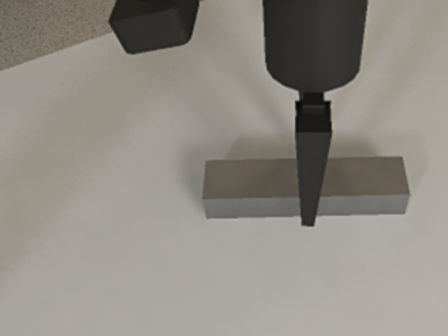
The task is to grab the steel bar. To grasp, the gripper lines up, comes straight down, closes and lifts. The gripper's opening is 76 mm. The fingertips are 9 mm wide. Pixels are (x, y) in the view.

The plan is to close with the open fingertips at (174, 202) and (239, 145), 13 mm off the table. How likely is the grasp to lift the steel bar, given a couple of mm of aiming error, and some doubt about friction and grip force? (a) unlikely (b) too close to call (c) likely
a
